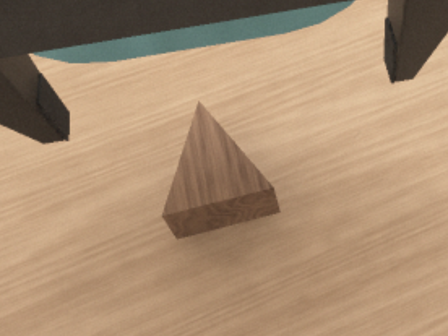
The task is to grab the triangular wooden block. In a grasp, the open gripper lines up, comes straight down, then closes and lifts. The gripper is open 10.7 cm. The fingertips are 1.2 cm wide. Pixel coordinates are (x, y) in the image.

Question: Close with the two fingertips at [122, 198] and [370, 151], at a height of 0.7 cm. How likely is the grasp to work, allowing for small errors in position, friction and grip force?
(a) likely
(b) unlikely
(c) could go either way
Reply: a
